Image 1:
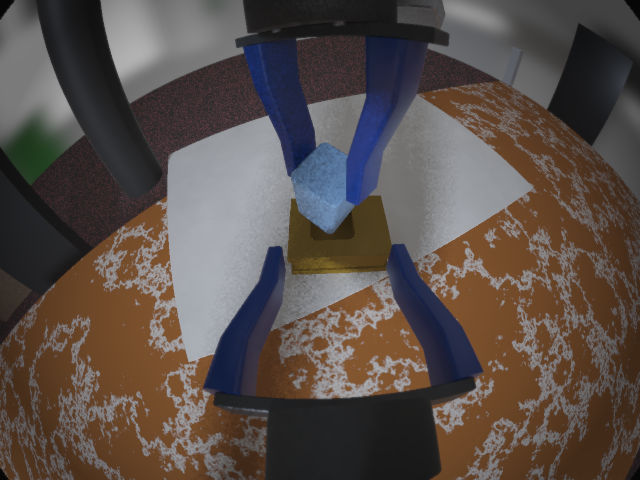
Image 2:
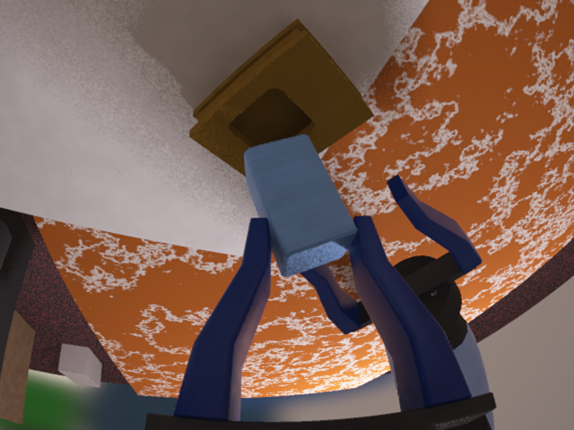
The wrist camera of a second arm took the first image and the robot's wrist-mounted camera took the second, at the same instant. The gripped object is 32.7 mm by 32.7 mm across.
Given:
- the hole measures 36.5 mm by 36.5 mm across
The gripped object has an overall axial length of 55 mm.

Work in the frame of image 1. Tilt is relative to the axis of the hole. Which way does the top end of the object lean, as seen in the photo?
Right
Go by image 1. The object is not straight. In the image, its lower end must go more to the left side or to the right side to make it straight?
right
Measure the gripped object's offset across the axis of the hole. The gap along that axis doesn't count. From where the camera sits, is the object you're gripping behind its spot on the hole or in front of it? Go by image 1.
In front
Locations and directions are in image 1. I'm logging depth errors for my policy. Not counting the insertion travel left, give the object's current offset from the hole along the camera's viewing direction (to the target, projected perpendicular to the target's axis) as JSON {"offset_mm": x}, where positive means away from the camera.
{"offset_mm": -3.6}
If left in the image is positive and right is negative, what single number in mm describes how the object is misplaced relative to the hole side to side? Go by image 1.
+3.8 mm
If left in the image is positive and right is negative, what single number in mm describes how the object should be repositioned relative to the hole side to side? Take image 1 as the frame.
-3.8 mm
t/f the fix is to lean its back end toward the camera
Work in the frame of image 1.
false
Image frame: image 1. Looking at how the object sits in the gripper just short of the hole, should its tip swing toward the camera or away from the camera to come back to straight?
Its tip should swing 19° toward the camera.
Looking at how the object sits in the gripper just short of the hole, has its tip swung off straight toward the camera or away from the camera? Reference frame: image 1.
Its tip has swung 19° away from the camera.
